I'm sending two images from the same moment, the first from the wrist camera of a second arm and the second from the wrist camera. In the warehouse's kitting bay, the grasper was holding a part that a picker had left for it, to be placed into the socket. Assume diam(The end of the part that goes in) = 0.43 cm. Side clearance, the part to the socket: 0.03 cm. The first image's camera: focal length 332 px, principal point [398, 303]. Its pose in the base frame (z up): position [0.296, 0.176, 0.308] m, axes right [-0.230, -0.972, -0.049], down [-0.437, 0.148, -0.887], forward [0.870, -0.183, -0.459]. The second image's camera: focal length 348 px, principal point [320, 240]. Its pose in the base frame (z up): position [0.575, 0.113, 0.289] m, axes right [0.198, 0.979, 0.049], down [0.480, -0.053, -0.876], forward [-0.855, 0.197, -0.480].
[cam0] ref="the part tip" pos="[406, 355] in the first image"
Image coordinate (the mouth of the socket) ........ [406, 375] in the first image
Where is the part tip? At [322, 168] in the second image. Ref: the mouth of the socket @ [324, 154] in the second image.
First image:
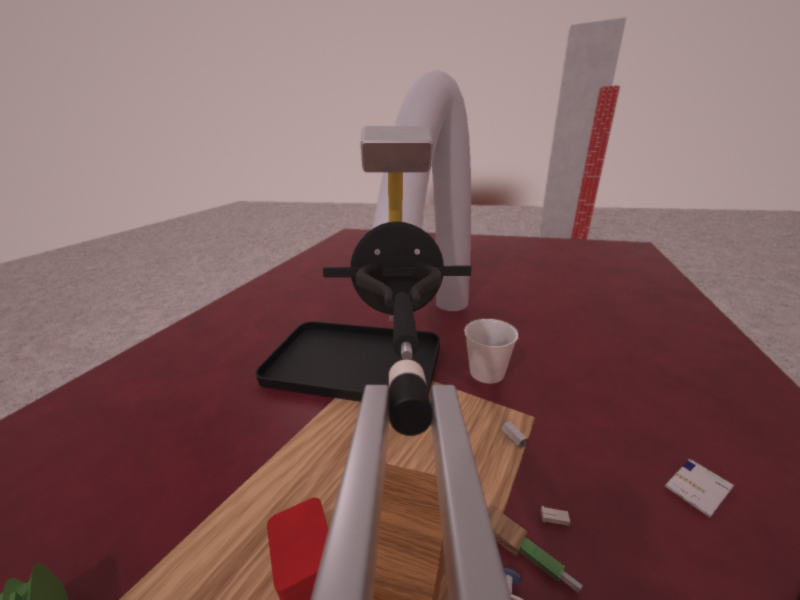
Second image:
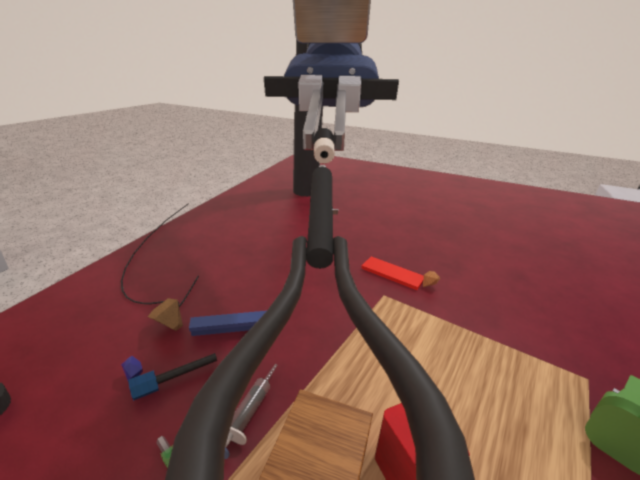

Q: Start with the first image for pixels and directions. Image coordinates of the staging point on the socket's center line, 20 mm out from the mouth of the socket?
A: [403, 351]
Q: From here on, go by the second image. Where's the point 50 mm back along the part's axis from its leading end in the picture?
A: [320, 222]
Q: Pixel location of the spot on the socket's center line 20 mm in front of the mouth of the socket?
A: [324, 172]
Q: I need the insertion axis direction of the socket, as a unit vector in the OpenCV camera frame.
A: [0.00, -0.65, 0.76]
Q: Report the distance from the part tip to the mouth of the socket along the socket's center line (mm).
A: 15.7 mm
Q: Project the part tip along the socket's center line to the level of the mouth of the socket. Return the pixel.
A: [322, 154]
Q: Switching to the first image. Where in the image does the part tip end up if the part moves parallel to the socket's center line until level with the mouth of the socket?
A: [409, 375]
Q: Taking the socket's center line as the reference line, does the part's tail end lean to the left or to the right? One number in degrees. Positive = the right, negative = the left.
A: 1
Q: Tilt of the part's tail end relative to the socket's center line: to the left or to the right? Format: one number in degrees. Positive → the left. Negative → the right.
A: -1
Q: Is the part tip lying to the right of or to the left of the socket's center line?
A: right
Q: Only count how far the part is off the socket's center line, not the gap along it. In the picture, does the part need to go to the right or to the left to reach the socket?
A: It needs to go to the left.
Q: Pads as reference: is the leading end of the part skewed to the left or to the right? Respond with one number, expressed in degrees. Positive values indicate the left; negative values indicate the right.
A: 1
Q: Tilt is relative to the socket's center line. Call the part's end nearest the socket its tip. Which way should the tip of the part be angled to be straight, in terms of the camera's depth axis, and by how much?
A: Toward the camera, 2°
